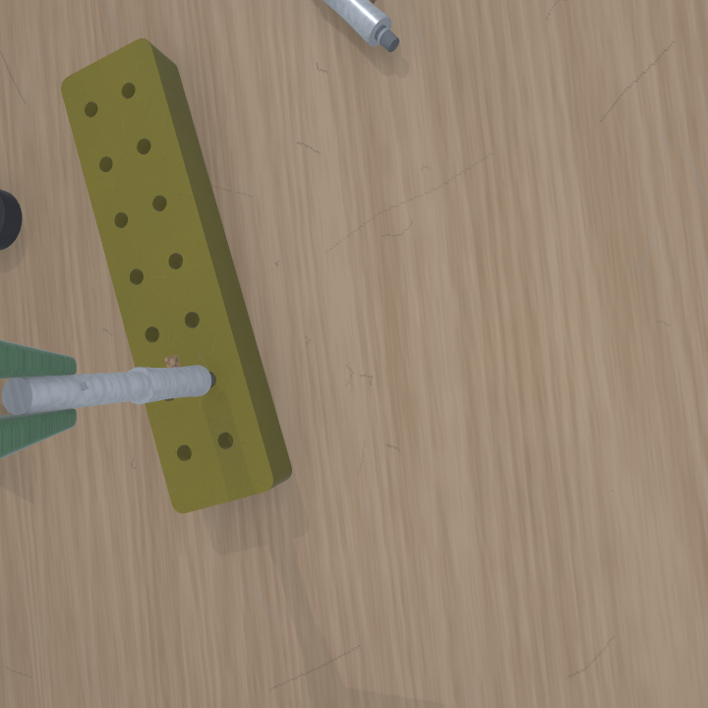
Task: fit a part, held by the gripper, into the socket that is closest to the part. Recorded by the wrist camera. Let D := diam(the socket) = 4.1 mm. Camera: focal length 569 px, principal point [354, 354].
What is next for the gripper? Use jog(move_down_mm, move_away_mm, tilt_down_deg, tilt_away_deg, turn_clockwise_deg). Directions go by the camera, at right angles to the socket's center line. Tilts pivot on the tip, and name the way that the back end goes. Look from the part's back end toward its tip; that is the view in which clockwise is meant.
jog(0.0, 0.0, 0, 0, 0)
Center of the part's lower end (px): [208, 379]
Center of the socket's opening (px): [208, 379]
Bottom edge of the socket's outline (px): [209, 388]
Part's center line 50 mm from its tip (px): [48, 393]

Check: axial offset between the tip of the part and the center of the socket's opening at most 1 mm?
Yes
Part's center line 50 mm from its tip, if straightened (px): [48, 393]
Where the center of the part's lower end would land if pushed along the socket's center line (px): [208, 379]
